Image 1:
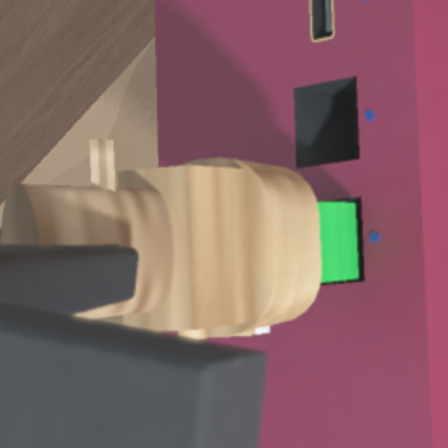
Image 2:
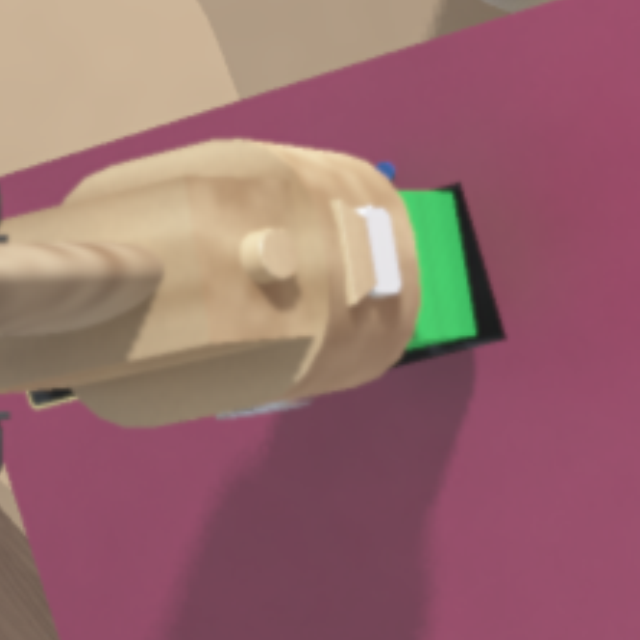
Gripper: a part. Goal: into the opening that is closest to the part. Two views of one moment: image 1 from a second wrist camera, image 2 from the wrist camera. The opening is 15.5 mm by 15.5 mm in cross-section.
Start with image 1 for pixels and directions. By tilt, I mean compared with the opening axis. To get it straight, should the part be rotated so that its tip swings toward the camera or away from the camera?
Toward the camera
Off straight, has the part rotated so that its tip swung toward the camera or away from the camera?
Away from the camera
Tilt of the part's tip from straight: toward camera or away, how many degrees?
Away, 9°
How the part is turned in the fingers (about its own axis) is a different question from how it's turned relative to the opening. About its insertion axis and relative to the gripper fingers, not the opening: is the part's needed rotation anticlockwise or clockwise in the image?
clockwise
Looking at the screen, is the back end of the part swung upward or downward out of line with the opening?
downward
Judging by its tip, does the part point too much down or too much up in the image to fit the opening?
up
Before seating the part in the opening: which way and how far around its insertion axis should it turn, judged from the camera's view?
counterclockwise 2°
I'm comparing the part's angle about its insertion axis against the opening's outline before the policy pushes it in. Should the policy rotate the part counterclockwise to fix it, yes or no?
Yes.
